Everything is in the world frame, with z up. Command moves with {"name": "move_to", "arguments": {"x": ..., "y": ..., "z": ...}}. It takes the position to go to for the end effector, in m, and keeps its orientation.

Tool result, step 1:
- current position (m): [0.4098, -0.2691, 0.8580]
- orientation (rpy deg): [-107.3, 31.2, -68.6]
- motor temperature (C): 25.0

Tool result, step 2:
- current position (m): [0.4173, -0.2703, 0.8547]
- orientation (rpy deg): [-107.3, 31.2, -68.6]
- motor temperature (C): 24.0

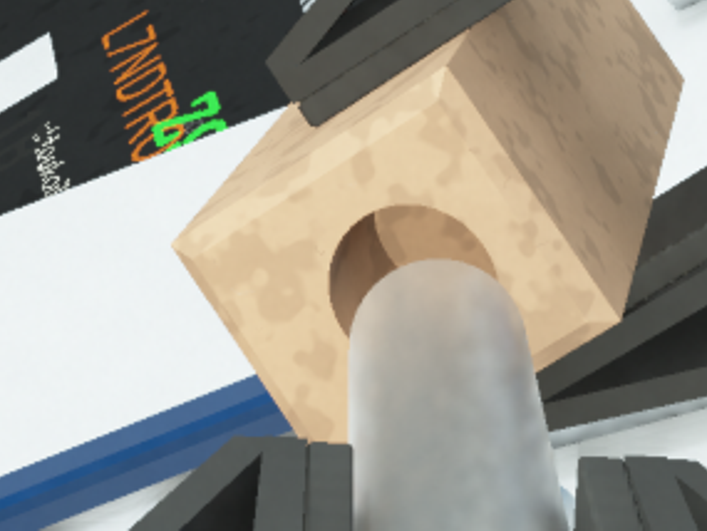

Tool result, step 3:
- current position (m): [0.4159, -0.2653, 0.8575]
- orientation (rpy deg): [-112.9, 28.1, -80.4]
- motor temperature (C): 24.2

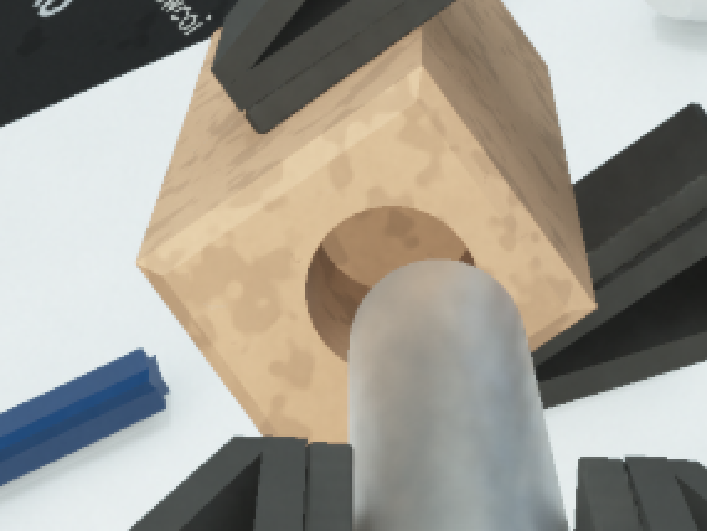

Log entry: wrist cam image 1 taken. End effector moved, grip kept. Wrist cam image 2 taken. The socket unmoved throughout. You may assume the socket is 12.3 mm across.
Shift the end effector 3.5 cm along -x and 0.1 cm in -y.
{"name": "move_to", "arguments": {"x": 0.3809, "y": -0.2663, "z": 0.8575}}
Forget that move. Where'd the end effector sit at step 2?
[0.4173, -0.2703, 0.8547]
